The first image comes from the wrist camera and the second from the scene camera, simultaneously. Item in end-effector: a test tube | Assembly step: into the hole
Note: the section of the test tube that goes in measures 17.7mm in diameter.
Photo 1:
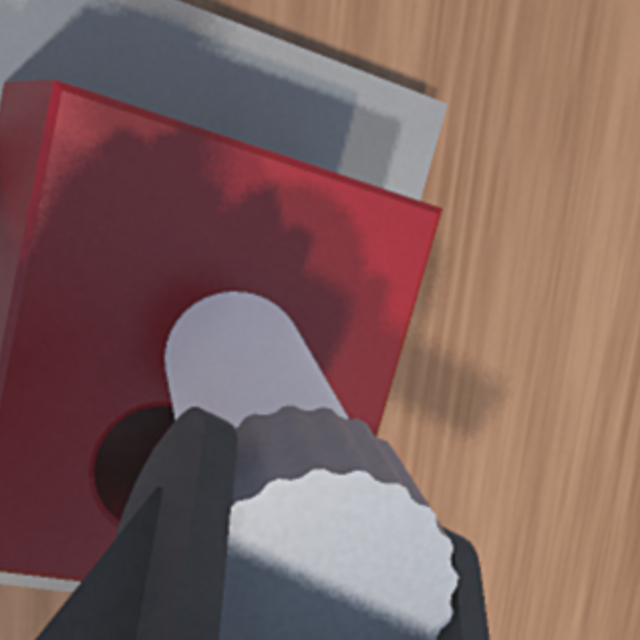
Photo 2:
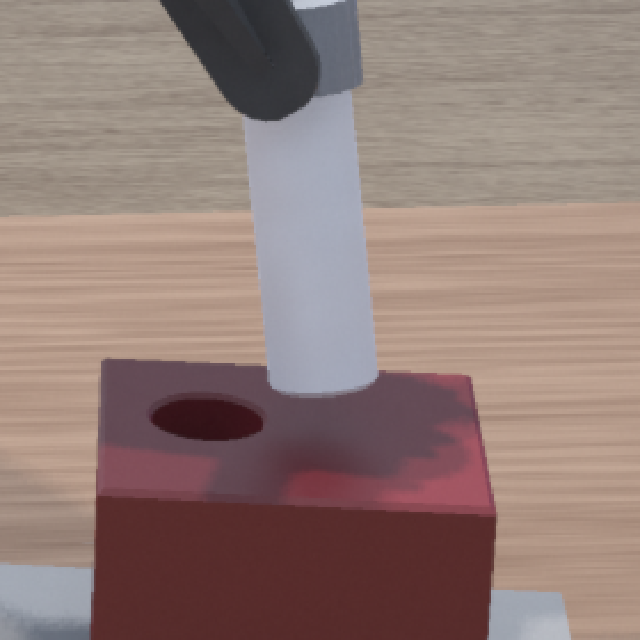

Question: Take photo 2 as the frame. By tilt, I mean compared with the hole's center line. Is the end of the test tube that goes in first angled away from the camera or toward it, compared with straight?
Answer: toward
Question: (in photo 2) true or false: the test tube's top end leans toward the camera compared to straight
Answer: false
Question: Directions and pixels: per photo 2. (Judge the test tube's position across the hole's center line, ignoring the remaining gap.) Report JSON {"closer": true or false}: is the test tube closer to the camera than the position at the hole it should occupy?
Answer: {"closer": true}
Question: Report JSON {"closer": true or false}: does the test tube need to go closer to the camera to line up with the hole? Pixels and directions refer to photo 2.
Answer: {"closer": false}
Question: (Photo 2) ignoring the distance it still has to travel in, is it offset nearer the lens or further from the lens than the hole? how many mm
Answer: nearer the lens, 2 mm
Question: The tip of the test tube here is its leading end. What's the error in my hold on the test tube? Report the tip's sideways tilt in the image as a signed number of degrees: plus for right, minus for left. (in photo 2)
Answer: 8°
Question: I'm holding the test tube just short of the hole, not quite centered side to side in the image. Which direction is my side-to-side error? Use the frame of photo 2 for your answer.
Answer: Rightward.
